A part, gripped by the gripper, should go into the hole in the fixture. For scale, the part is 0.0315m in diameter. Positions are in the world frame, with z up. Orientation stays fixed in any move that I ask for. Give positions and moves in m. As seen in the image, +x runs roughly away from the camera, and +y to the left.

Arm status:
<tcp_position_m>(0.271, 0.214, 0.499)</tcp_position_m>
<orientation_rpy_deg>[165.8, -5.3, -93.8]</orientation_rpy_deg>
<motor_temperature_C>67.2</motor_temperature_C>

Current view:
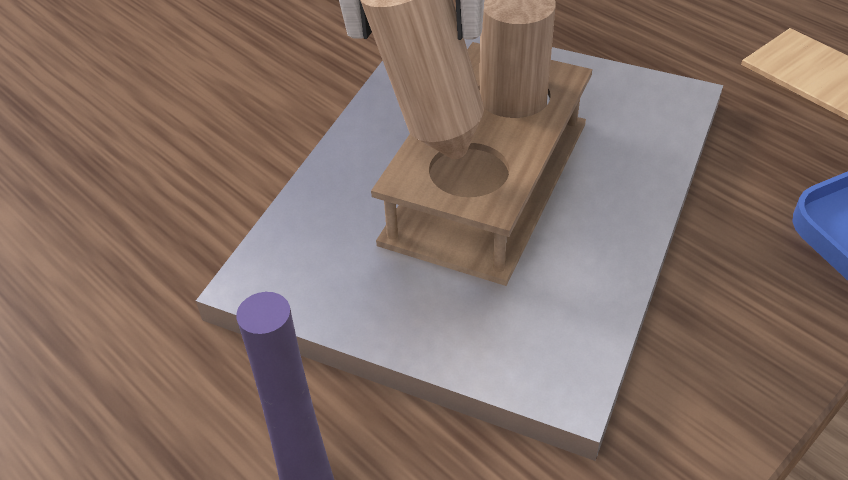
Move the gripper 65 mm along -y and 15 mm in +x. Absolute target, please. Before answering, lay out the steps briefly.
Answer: Now at (0.271, 0.214, 0.499)
Move by (0.015, -0.065, 0.000)
x: 0.271 + 0.015 = 0.286
y: 0.214 - 0.065 = 0.149
z: 0.499 + 0.000 = 0.499
So: (0.286, 0.149, 0.499)
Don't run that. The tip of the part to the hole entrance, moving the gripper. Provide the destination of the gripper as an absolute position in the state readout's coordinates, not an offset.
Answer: (0.275, 0.210, 0.487)
